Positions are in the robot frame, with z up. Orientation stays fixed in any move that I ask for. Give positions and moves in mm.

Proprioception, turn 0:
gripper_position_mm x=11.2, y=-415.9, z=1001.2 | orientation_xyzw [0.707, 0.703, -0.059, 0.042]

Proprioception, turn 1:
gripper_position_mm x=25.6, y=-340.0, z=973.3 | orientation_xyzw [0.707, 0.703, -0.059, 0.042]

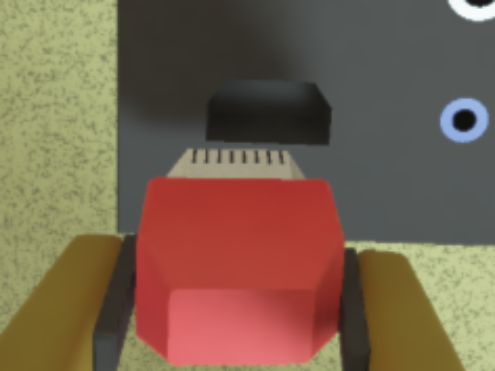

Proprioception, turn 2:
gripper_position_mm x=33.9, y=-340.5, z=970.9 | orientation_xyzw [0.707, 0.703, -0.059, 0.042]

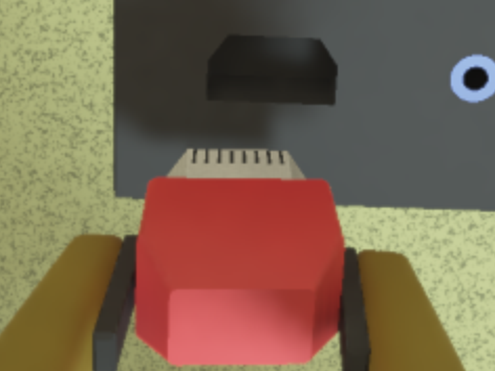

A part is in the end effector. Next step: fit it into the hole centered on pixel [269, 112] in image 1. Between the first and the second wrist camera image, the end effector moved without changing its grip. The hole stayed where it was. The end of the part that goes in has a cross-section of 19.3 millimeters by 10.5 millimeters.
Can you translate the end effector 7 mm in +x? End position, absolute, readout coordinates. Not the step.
x=40.9, y=-340.5, z=970.9
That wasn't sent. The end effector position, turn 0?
x=11.2, y=-415.9, z=1001.2
